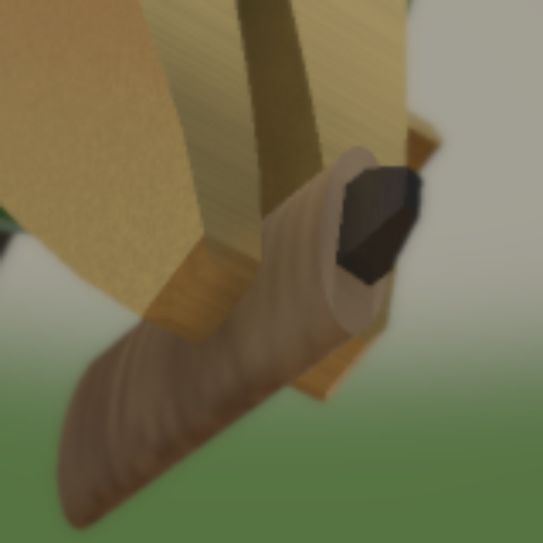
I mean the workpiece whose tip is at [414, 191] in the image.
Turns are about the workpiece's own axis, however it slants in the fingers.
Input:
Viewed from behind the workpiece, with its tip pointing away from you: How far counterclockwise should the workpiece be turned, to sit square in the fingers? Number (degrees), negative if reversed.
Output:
-9
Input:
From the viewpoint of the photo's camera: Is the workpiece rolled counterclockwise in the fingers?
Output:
no
